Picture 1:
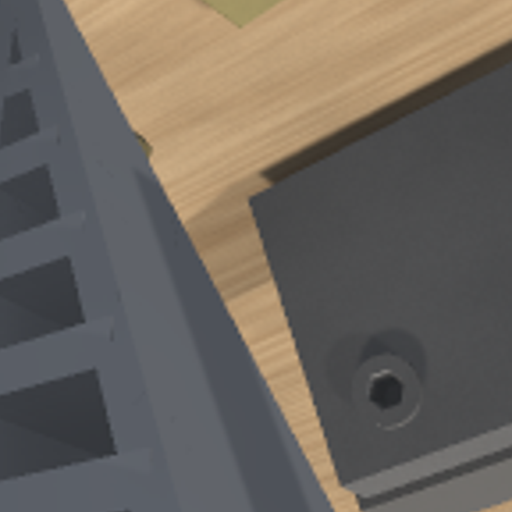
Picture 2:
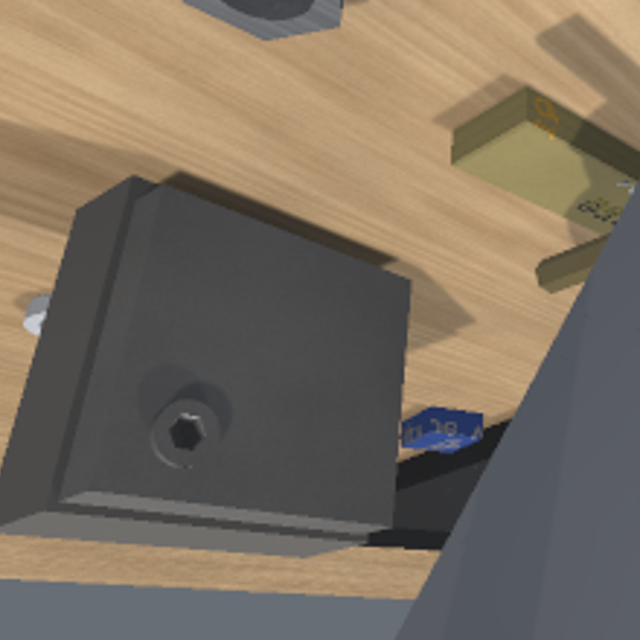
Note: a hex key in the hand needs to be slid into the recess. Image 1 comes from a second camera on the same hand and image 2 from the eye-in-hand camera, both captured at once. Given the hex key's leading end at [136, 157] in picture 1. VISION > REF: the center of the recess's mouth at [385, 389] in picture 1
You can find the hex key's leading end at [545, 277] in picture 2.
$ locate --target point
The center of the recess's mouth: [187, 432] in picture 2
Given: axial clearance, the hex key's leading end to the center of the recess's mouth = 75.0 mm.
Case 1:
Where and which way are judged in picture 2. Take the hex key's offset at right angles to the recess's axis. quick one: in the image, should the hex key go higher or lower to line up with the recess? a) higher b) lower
b
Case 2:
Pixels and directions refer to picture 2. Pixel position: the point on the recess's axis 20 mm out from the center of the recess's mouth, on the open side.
[260, 405]
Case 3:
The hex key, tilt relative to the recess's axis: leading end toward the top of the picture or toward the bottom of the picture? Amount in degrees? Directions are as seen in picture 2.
0.0 degrees
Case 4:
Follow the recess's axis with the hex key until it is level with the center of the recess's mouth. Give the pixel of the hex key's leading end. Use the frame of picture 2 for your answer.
[225, 400]
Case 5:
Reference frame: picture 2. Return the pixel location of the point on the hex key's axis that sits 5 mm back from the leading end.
[572, 266]
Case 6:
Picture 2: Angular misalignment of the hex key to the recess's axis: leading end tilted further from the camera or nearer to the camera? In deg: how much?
0.0 degrees
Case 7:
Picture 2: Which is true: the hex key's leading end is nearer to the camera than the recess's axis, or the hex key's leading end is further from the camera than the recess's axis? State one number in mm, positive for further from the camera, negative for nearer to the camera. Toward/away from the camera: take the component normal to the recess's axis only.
8
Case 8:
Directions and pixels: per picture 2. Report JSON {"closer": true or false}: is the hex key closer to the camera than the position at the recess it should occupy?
{"closer": false}
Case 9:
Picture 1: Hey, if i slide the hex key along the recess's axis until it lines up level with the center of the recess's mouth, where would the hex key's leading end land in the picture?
[401, 337]
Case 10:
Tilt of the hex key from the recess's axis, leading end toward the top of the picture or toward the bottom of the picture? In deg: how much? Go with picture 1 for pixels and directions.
Hard to tell from this view: probably between 13.0 degrees up and 24.0 degrees down. A closer look or another angle would help.
